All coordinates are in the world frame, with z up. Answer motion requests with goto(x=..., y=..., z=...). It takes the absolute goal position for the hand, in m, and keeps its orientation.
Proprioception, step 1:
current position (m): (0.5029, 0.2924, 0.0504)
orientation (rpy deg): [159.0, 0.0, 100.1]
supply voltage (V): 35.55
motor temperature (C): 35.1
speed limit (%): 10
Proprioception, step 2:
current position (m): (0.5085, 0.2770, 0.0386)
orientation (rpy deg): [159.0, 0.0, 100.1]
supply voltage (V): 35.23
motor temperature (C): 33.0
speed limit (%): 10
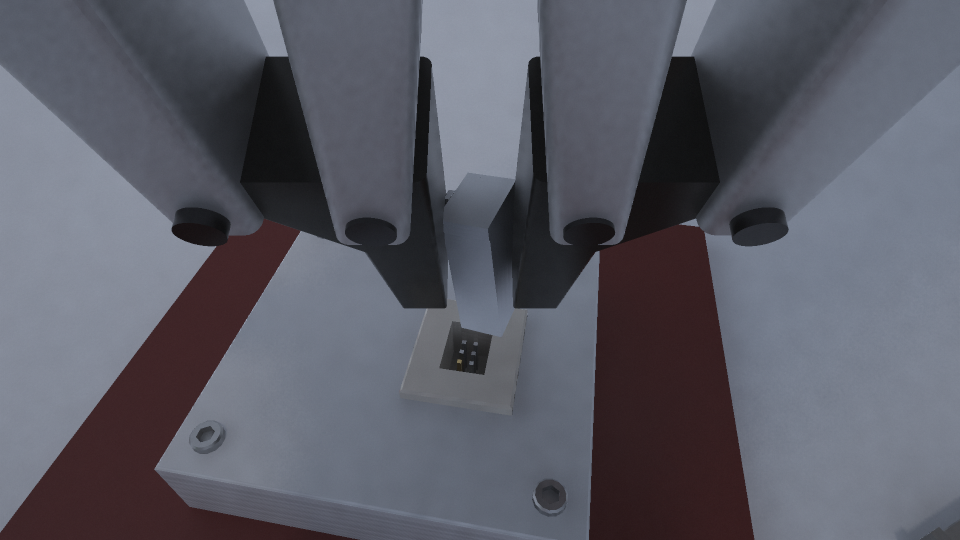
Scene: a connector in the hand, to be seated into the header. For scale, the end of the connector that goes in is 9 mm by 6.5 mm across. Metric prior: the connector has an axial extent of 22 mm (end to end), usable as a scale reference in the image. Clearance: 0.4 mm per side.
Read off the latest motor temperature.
33.0 C
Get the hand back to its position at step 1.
goto(x=0.5029, y=0.2924, z=0.0504)
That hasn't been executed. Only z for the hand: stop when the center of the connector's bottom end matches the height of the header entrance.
goto(x=0.5085, y=0.2770, z=0.0309)
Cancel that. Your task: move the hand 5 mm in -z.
goto(x=0.5085, y=0.2770, z=0.0336)
